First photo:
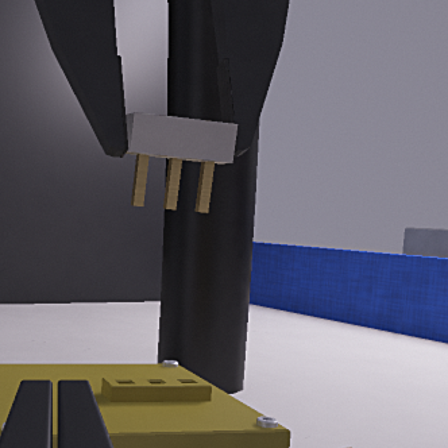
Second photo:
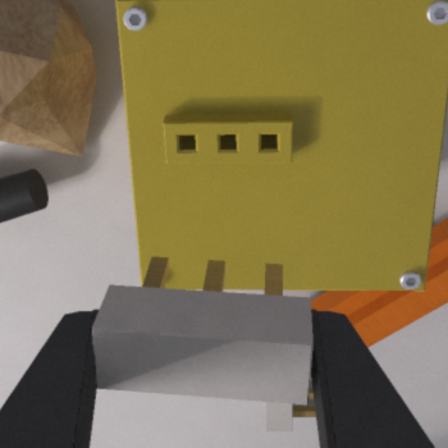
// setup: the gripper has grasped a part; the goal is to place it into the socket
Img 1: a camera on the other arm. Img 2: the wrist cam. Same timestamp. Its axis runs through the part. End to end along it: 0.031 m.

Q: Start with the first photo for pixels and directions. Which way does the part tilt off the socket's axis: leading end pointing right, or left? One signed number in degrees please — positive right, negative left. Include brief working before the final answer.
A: Leading end at (169, 209)
30 mm back along its center line: (180, 122)
If it were straight, that would be at (174, 122)
The difference has a component of 5.4 px right
At about 2.9 px/mm, that's 5.4 / 2.9 = 1.9 mm
Its back end leans asin(1.9 / 30) = 4° that way, so its leading end points left
Final answer: -4
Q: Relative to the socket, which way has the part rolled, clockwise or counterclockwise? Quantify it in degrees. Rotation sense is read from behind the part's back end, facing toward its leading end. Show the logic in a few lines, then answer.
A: Across its leading end, its midline runs from (132, 205) to (206, 212)
Matched to the socket, that would run from (132, 205) to (205, 212)
So it's rolled about 2° clockwise
Final answer: clockwise, 2°
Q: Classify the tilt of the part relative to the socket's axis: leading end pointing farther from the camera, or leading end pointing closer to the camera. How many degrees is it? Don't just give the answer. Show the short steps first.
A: If it were straight, the part would be seen about 90° from end-on
It's seen about 89° from end-on
Its back end leans 90 - 89 = 1° closer to the camera, so its leading end points farther from the camera
Final answer: farther, 1°
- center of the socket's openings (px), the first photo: (156, 381)
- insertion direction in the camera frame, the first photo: [-0.04, 0.99, 0.11]
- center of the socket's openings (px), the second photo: (228, 143)
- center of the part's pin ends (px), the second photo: (216, 267)
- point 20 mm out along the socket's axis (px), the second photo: (226, 175)
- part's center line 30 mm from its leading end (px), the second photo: (201, 363)
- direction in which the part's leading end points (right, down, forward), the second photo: [0.10, -0.38, 0.92]
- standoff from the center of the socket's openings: 62.6 mm
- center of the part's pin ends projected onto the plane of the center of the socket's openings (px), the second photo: (225, 141)
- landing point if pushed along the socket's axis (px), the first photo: (159, 381)
